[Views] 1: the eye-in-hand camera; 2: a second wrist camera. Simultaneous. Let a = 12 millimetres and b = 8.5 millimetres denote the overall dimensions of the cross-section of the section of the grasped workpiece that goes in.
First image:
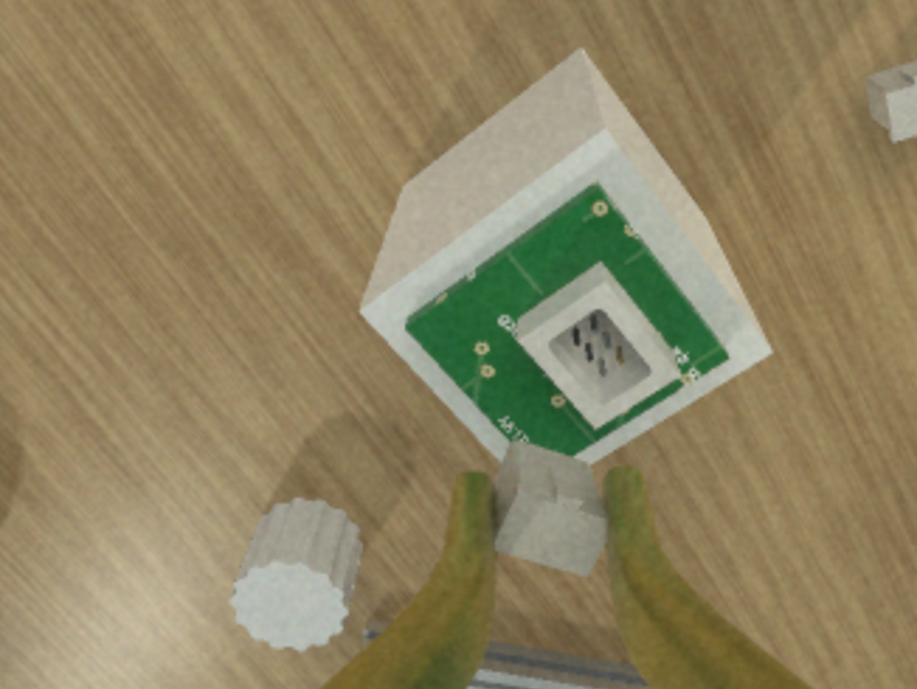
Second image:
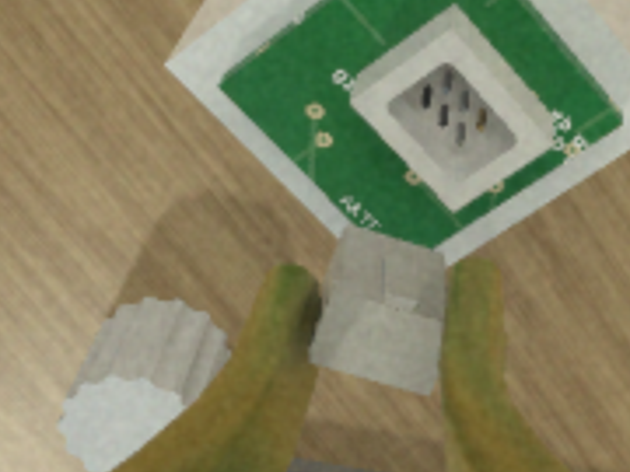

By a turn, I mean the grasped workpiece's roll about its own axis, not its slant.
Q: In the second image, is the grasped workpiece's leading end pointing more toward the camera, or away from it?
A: away
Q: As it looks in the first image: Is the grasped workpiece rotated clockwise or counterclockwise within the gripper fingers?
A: clockwise
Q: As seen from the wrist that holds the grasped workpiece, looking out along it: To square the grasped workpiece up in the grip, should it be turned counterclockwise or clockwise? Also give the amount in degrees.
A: 25° counterclockwise
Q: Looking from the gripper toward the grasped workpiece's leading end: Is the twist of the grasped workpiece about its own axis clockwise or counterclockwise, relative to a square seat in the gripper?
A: clockwise
